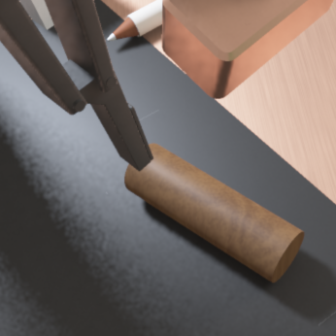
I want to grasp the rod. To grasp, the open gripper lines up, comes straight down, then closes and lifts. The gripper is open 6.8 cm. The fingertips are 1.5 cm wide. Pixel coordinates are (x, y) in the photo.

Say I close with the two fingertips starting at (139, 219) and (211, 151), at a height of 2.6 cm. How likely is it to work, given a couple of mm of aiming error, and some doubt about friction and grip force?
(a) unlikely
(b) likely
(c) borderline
c
